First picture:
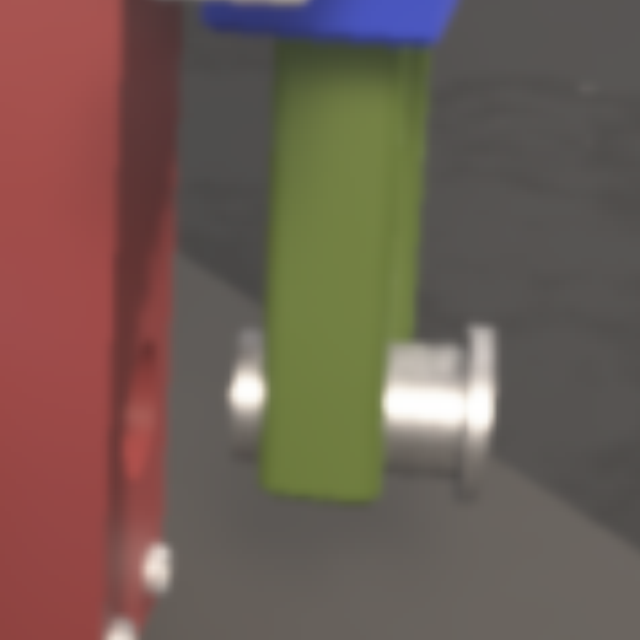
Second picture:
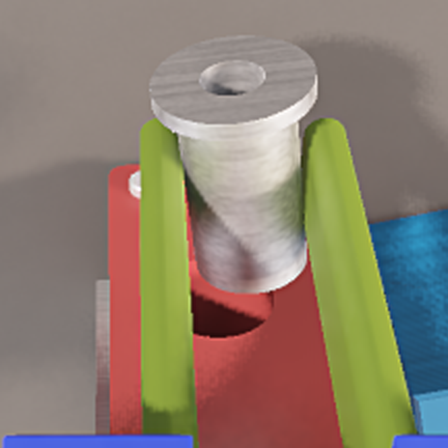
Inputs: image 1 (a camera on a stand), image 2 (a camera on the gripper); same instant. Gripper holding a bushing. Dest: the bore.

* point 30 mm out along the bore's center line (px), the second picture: (226, 96)
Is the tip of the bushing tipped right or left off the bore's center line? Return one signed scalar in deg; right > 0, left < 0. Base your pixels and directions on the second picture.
8.0
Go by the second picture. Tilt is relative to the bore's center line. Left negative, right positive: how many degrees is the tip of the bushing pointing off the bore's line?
8.0°
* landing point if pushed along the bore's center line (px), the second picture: (246, 321)
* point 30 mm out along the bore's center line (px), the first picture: (430, 446)
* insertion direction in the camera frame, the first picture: [-0.97, -0.12, 0.21]
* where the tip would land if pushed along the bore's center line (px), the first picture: (135, 382)
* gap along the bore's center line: 10.5 mm
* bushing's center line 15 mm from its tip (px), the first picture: (385, 407)
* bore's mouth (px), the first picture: (141, 410)
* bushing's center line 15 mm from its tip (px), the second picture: (240, 152)
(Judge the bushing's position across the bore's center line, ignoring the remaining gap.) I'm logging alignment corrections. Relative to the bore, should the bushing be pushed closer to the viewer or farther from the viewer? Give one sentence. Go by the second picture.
It should be pushed farther from the viewer.
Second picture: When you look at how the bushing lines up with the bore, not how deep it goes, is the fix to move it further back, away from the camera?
Yes
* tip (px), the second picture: (251, 256)
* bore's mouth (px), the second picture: (215, 296)
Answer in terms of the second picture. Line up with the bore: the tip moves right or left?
left
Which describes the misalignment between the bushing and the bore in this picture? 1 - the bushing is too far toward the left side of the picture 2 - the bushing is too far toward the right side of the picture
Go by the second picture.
2
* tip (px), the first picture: (236, 395)
